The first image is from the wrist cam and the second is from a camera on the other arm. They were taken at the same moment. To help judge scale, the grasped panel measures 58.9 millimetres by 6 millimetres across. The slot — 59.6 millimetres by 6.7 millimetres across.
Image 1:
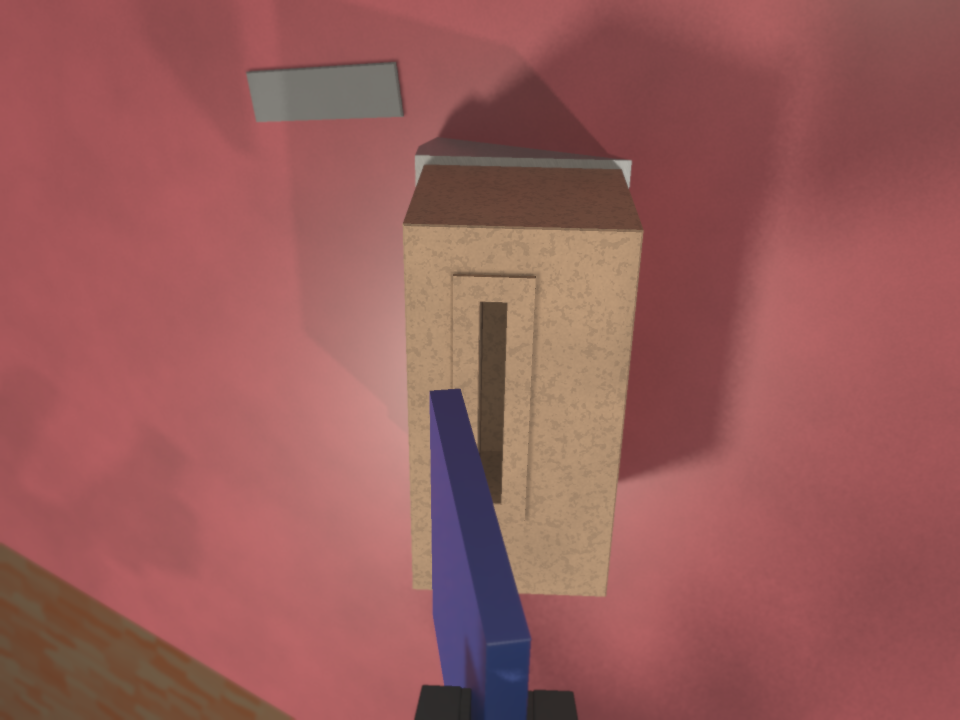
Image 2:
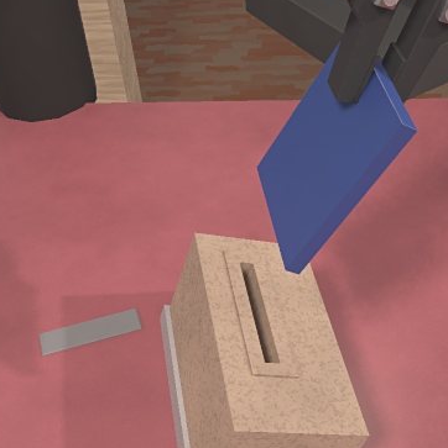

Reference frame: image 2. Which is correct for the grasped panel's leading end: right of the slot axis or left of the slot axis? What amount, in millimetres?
left, 8.6 mm
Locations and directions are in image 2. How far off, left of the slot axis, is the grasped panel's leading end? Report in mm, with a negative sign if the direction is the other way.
8.6
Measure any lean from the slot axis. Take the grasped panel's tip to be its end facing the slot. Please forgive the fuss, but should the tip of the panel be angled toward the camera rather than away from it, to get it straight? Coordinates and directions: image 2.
No
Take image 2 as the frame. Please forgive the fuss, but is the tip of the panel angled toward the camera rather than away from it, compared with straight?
Yes
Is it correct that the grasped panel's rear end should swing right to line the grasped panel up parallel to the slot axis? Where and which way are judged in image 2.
no
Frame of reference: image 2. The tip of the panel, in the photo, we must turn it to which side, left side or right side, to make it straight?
right
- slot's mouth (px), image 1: (491, 409)
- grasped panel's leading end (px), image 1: (445, 509)
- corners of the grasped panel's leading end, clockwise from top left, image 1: (429, 390), (460, 387), (459, 611), (432, 614)
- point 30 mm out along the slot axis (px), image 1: (487, 476)
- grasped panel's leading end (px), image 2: (276, 217)
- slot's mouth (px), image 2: (258, 309)
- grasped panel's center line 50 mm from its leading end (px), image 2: (354, 110)
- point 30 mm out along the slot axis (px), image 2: (282, 257)
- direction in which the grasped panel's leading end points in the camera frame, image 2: [-0.47, 0.59, 0.65]
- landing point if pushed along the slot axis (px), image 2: (239, 302)
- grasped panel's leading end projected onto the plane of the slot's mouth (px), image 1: (459, 398)
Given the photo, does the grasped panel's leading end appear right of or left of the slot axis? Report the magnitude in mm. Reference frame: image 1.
left, 8.4 mm
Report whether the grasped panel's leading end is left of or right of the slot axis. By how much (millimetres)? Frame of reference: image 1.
left, 8.4 mm
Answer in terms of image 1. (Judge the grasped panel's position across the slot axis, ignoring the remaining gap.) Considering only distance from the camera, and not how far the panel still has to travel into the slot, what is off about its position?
It is too close to the camera
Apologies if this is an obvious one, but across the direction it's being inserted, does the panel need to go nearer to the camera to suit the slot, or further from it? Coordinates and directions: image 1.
further
